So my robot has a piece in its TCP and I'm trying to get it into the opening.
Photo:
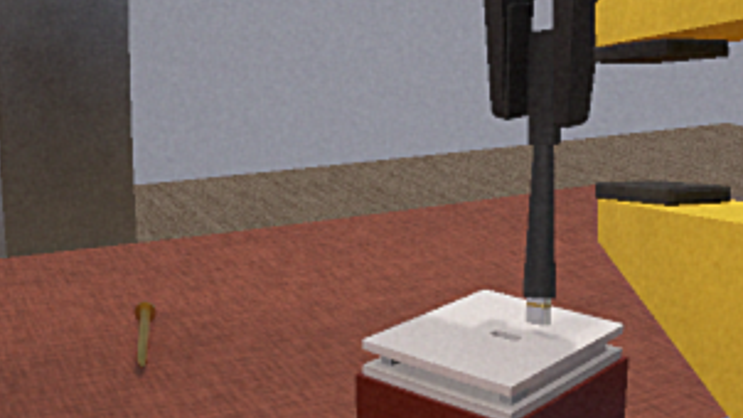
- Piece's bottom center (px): (538, 324)
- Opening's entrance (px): (505, 335)
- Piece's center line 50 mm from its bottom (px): (545, 93)
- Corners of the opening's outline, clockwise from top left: (487, 333), (496, 329), (523, 337), (515, 341)
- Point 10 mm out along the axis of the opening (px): (506, 292)
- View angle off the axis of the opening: 69°
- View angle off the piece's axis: 83°
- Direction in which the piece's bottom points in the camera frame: [-0.03, 1.00, -0.08]
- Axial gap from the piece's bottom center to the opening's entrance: 2.6 mm
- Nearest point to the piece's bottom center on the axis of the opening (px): (506, 324)
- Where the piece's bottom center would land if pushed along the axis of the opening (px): (537, 335)
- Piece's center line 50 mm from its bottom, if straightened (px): (545, 95)
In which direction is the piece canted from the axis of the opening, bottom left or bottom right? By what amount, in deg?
0°
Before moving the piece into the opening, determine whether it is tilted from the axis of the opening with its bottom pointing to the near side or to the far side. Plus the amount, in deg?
Near side, 14°
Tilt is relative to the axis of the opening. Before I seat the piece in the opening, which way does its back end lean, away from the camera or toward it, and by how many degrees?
Away from the camera, by 14 degrees.
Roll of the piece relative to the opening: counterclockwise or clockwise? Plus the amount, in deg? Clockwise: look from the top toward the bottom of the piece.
Hard to tell from this view: somewhere between 37° clockwise and 2° counterclockwise. A closer look or another angle would help.
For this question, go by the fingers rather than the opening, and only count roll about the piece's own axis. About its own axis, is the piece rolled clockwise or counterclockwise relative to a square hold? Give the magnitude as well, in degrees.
Unclear from this view: somewhere between 38° clockwise and 1° counterclockwise. A closer look or another angle would help.
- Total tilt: 14°
